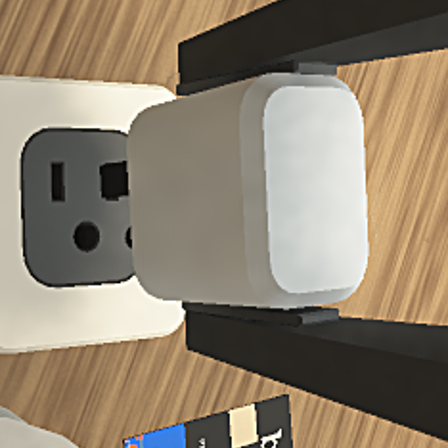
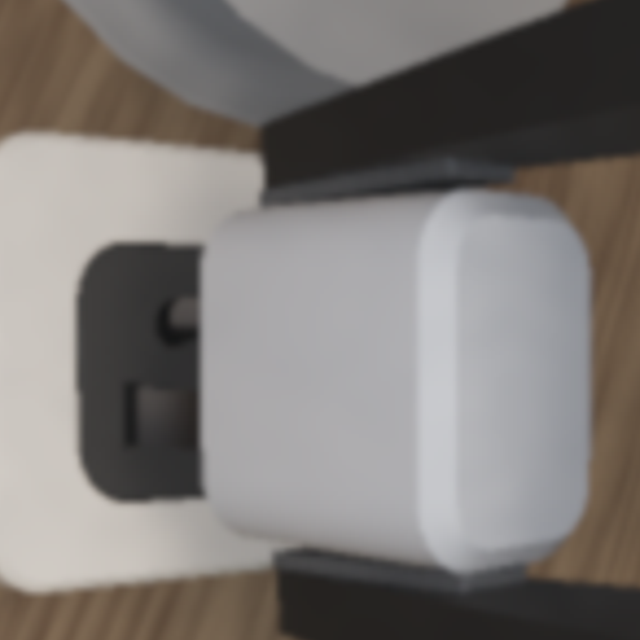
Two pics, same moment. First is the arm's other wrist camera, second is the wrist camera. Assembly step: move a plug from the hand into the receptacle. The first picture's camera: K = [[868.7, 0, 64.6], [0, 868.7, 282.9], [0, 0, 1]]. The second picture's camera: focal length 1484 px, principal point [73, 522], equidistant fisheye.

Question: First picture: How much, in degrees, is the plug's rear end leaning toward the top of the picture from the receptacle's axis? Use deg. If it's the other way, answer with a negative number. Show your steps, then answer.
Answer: Tip at [132, 207]
30 mm back along its center line: [230, 197]
If it were straight, that would be at [234, 202]
The difference has a component of 4.2 px toward the top of the picture
At about 6.05 px/mm, that's 4.2 / 6.05 = 0.7 mm
Its rear end leans asin(0.7 / 30) = 1° that way, so its tip points toward the bottom of the picture
Final answer: 1

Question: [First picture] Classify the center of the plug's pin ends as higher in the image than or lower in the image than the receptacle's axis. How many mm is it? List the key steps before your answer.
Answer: Tip at [132, 207], receptacle at [85, 207]
Gap along the axis ≈ 8.8 mm
Pushed straight in, it lands at [107, 208]
Its miss has a component of 2.6 px toward the bottom of the picture
Scale that way ≈ 4.94 px/mm
Offset = 2.6 / 4.94 = 0.5 mm
Final answer: lower, 0.5 mm

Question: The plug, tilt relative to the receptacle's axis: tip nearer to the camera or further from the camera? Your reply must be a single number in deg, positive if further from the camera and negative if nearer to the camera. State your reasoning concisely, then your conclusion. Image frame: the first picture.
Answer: If it were straight, the plug would be seen about 34° from end-on
It's seen about 33° from end-on
Its rear end leans 34 - 33 = 1° nearer to the camera, so its tip points further from the camera
Final answer: 1

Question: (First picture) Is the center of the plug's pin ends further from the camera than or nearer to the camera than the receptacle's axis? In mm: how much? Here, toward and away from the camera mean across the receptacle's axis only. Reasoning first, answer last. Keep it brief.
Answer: The first picture: tip at [132, 207], receptacle at [85, 207]
The second picture: tip at [185, 368], receptacle at [176, 371]
Let g be the gap along the axis, d the offset away from the first picture's camera, and s the offset downward in the first picture
s ≈ 0.5 mm
In the first picture it looks 9.0 mm out along the axis: 0.52 g + 0.85 d = 9.0
In the second picture it looks 1.0 mm out along the axis: 0.6 g - 0.8 d - 0.03 s = 1.0
Solving: g = 8.7 mm, d = 5.3 mm
Final answer: further, 5.3 mm
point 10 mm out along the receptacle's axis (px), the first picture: [113, 205]
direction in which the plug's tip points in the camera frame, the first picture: [-0.48, -0.02, 0.88]
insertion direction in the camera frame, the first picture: [-0.50, -0.05, 0.86]
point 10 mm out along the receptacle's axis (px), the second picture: [227, 371]
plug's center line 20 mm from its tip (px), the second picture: [303, 372]
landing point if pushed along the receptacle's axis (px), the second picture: [141, 369]
